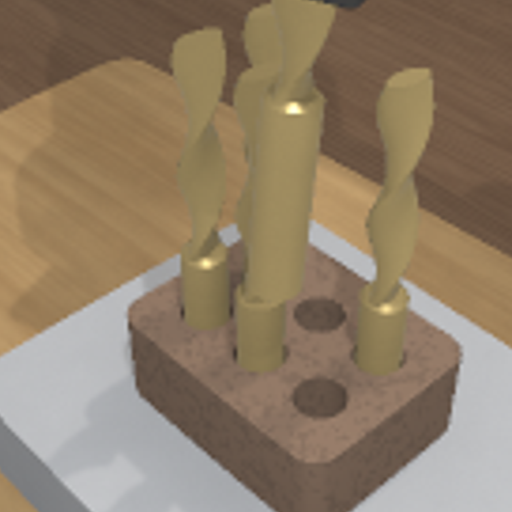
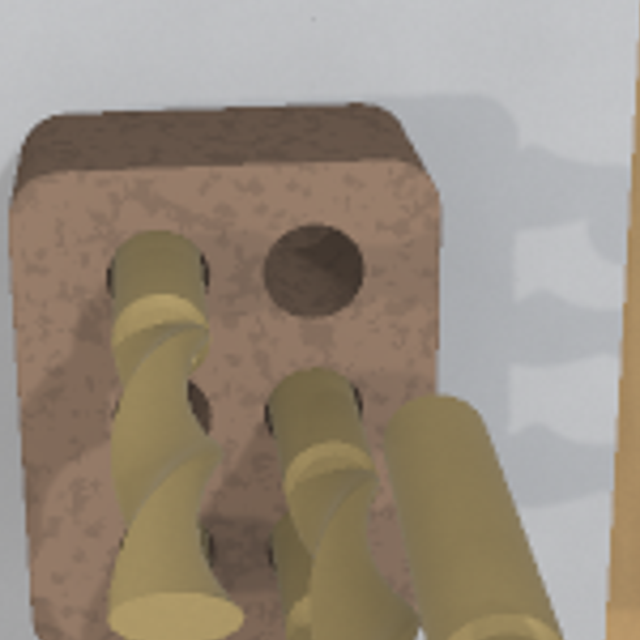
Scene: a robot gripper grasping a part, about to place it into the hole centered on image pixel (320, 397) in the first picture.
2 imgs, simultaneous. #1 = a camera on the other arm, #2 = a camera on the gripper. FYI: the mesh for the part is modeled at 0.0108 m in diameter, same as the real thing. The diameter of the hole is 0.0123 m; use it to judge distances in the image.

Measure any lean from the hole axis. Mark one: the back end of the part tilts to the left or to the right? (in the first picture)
right
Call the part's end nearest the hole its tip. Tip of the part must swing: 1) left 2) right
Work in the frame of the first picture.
2
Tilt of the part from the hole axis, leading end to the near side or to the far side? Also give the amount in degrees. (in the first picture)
near side, 1 deg
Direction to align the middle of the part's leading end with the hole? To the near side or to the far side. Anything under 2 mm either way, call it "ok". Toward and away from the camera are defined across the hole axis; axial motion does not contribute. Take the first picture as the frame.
far side
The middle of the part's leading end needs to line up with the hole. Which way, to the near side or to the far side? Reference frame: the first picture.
far side
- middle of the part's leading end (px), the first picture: (274, 287)
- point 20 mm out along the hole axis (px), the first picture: (323, 329)
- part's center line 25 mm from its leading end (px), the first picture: (284, 177)
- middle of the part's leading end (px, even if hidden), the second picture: (434, 438)
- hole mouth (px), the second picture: (313, 271)
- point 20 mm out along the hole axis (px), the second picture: (334, 341)
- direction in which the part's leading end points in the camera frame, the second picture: [0.00, -0.26, 0.96]
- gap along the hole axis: 32.9 mm
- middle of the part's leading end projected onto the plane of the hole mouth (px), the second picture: (385, 309)
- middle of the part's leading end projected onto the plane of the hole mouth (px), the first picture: (273, 405)
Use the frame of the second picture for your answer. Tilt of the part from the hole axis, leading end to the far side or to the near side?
far side
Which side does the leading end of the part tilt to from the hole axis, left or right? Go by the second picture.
right
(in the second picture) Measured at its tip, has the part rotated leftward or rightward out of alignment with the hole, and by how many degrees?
Rightward, 2°
